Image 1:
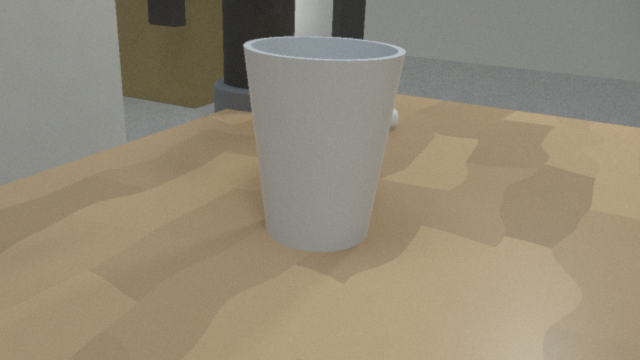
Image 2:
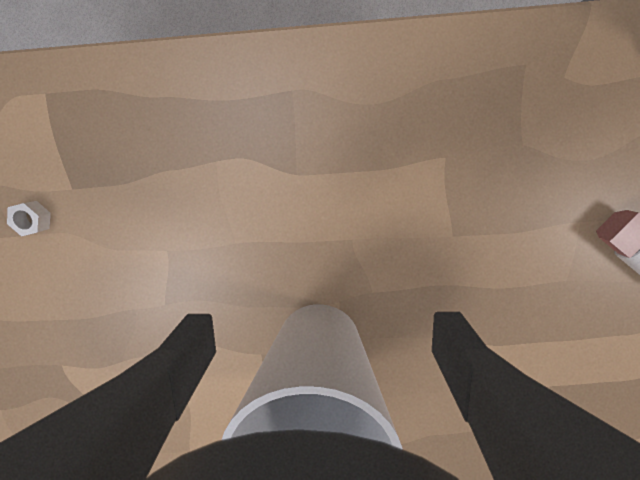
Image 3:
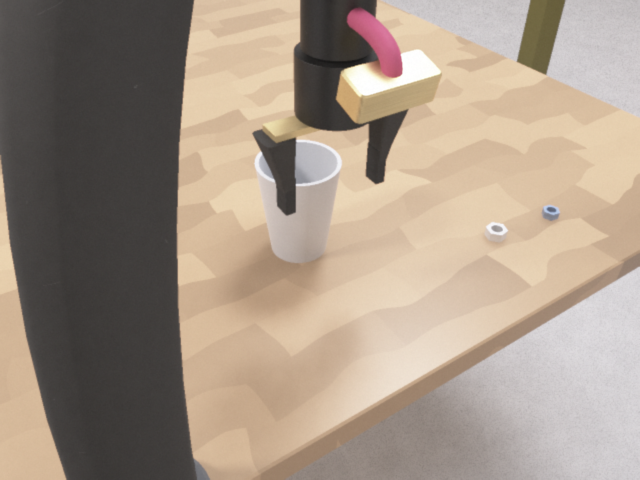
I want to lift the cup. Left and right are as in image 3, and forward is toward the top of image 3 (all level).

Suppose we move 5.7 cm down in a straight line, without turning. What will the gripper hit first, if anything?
Nothing
